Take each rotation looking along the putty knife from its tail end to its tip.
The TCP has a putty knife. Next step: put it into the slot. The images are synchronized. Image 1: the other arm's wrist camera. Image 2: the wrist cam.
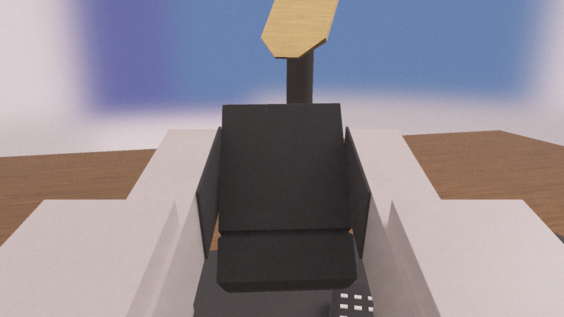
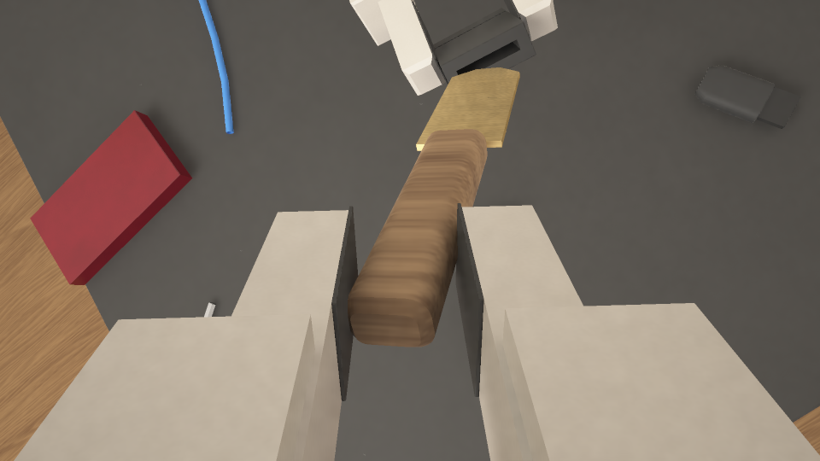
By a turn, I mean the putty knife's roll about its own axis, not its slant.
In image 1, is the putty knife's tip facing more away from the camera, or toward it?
toward
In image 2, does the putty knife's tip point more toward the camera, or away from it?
away
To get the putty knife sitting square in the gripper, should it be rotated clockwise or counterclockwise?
clockwise
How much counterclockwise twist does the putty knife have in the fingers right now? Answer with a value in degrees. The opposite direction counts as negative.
+9
